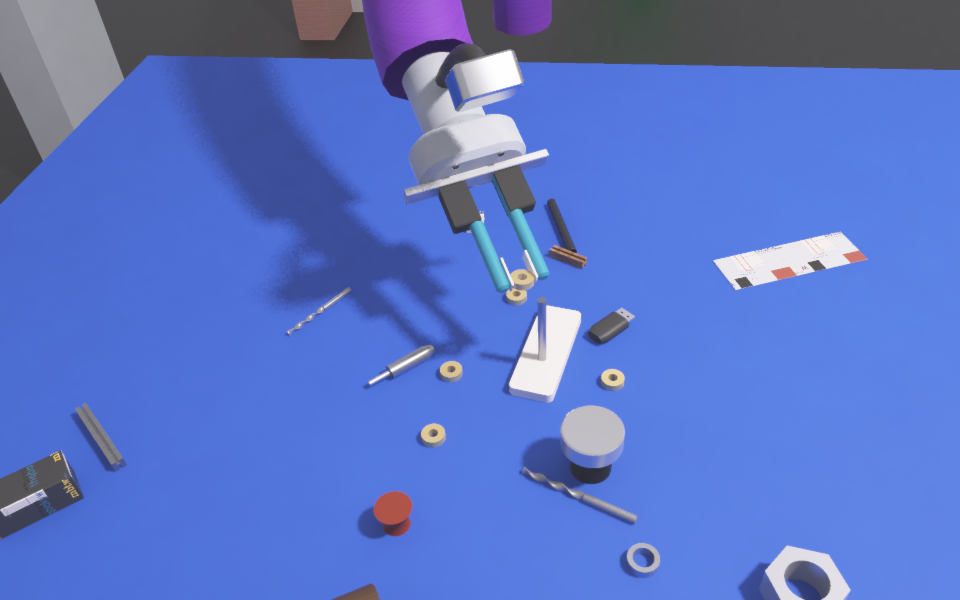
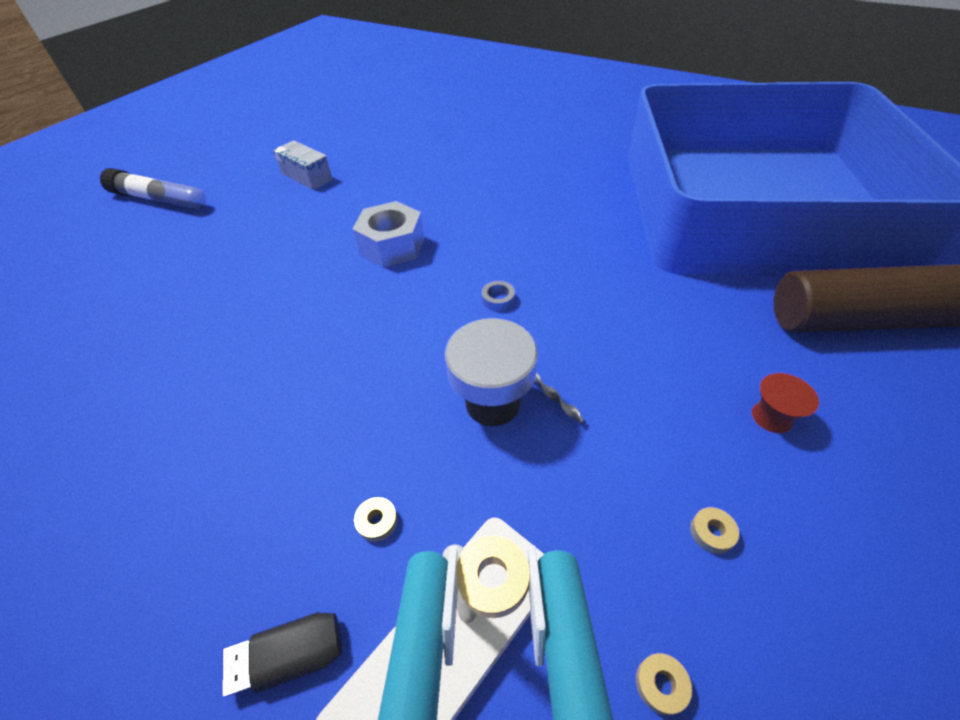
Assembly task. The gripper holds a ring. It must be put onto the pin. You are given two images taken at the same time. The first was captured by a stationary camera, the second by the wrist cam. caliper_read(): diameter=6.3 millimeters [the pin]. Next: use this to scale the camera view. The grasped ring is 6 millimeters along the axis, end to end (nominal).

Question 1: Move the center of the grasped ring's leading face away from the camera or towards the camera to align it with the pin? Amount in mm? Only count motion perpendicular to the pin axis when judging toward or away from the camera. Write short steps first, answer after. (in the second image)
The second image: bottom at x=493, y=579, pin at x=454, y=556
The first image: bottom at x=522, y=283, pin at x=541, y=300
Let g be the gap along the axis, d the offset away from the second image's camera, and s the offset to the right in the second image
s ≈ 8.7 mm
In the second image it looks -7.1 mm out along the axis: 0.33 g + 0.94 d - 0.09 s = -7.1
In the first image it looks 11.7 mm out along the axis: 0.74 g - 0.55 d - 0.38 s = 11.7
Solving: g = 12.1 mm, d = -11.0 mm
Final answer: 11.0 mm away

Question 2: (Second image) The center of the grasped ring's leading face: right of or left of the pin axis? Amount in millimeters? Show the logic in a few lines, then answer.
Bottom at x=493, y=579, pin at x=454, y=556
Gap along the axis ≈ 12.0 mm
Pushed straight on, it lands at x=494, y=594
Its miss has a component of 34.1 px right
Scale that way ≈ 3.92 px/mm
Offset = 34.1 / 3.92 = 8.7 mm
Final answer: 8.7 mm right

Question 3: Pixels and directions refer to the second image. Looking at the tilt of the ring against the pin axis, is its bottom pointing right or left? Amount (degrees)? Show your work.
Bottom at x=493, y=579
10 mm back along its center line: x=490, y=565
If it were straight, that would be at x=493, y=565
The difference has a component of 2.1 px left
At about 4.65 px/mm, that's 2.1 / 4.65 = 0.5 mm
Its top leans asin(0.5 / 10) = 3° that way, so its bottom points right
Final answer: 3° right
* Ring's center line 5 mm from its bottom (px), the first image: x=522, y=277
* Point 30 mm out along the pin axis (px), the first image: x=541, y=266
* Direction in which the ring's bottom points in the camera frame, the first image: [0.02, 0.76, 0.65]
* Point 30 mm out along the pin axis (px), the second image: x=443, y=508
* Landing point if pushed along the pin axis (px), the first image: x=522, y=296
